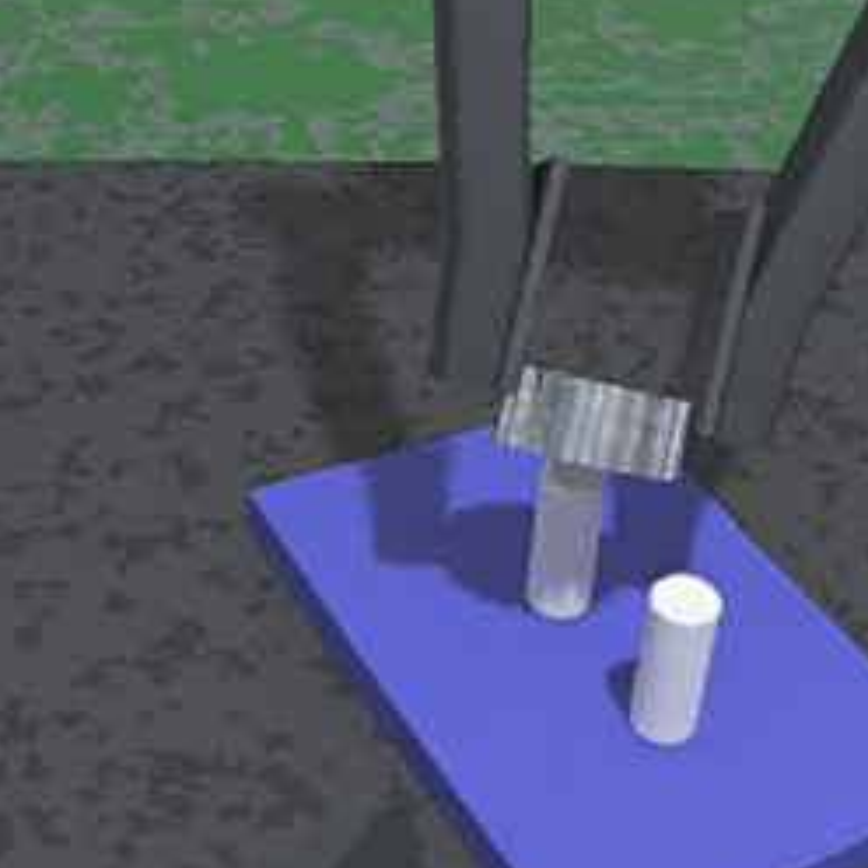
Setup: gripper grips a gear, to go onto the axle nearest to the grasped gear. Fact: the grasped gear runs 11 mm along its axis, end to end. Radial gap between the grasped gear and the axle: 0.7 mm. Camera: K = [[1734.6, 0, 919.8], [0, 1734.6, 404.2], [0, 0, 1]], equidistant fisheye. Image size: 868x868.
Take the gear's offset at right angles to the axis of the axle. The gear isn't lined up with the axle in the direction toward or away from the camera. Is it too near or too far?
Too near
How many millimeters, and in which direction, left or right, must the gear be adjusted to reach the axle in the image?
0.9 mm, left
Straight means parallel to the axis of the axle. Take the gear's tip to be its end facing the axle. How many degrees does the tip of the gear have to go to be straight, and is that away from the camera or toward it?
34°, away from the camera
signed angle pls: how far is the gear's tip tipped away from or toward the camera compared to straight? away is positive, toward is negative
-34°
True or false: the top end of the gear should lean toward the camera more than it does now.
True
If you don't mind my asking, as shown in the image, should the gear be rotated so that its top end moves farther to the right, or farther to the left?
Its top end should move 5° farther to the left.
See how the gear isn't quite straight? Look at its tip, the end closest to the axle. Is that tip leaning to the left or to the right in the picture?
Left
